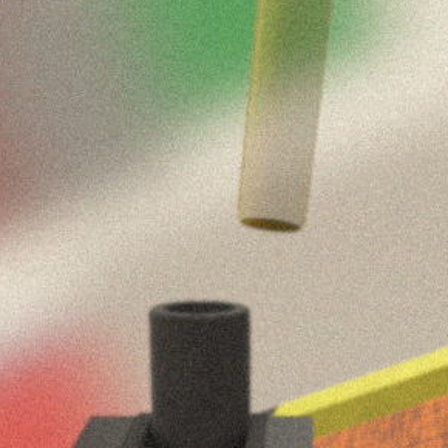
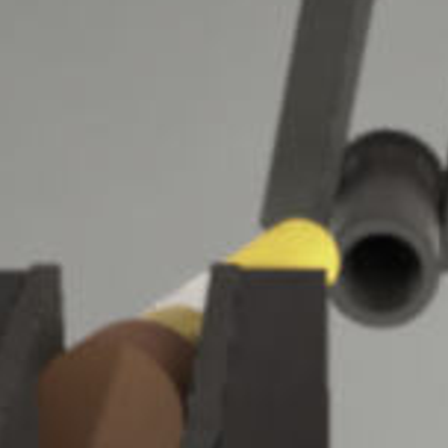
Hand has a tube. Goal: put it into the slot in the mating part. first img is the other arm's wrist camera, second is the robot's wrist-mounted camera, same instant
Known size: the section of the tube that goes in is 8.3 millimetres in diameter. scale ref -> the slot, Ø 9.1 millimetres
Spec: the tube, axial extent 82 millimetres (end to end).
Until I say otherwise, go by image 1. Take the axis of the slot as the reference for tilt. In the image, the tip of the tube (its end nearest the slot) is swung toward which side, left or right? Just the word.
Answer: left
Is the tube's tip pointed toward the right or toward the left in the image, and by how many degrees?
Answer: Toward the left, 6°
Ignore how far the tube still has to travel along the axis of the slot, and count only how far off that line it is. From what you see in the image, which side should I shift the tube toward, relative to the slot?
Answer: The left
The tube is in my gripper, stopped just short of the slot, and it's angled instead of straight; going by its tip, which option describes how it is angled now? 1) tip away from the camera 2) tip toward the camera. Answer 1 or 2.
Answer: 1
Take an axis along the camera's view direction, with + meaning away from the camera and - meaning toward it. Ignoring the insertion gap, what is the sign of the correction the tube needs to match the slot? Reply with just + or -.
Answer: +
